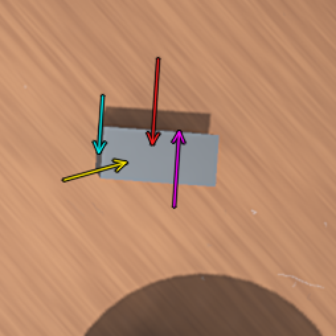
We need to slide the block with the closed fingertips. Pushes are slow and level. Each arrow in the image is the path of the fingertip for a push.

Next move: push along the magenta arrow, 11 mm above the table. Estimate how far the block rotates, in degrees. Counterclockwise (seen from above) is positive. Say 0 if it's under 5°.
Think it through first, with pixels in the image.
The push goes from (174, 206) to (179, 131).
In the image, it goes mostly up.
The center of mass is at (152, 154).
The push's line passes right of the center of mass.
Pushing up, right of the center of mass, turns it counterclockwise.
Answer: 55
